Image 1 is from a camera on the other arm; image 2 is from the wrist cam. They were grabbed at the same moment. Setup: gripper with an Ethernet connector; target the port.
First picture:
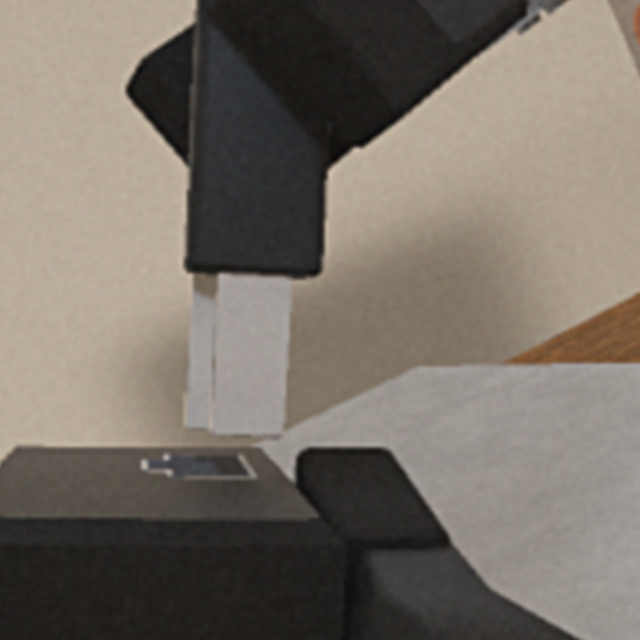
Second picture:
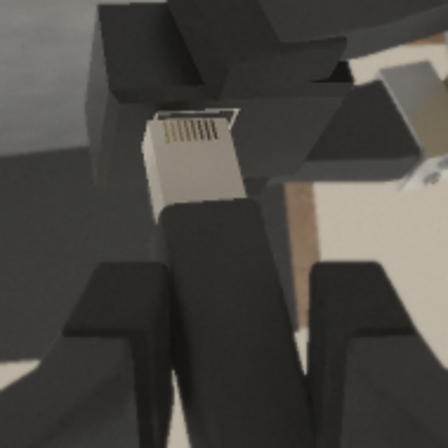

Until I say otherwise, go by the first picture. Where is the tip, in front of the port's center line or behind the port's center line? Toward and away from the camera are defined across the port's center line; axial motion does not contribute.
Behind
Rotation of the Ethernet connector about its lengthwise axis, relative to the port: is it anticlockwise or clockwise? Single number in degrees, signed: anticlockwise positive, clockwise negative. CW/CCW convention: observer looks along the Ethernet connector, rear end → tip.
-1
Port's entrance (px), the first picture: (207, 465)
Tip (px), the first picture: (241, 429)
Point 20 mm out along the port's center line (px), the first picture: (209, 252)
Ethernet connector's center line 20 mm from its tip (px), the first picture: (252, 223)
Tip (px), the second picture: (183, 130)
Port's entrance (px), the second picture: (193, 124)
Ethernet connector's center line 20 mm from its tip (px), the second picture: (210, 253)
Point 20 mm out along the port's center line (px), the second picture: (218, 243)
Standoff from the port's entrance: 0.3 cm
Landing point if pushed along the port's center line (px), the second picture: (179, 113)
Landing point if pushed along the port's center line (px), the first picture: (240, 461)
